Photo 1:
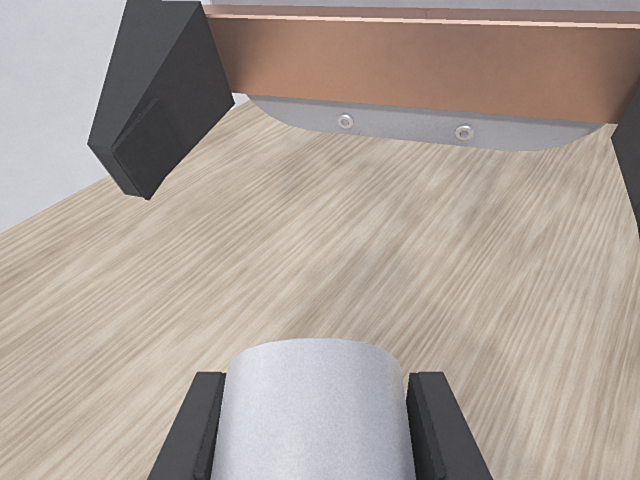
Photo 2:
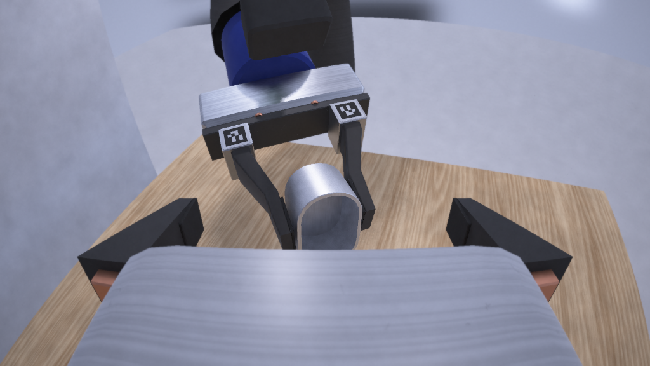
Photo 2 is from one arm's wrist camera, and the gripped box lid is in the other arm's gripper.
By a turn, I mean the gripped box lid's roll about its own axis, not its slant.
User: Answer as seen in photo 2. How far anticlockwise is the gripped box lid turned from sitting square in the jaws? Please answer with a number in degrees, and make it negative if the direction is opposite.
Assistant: -7
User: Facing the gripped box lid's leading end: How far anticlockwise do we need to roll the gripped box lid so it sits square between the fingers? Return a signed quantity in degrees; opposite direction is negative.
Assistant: 7
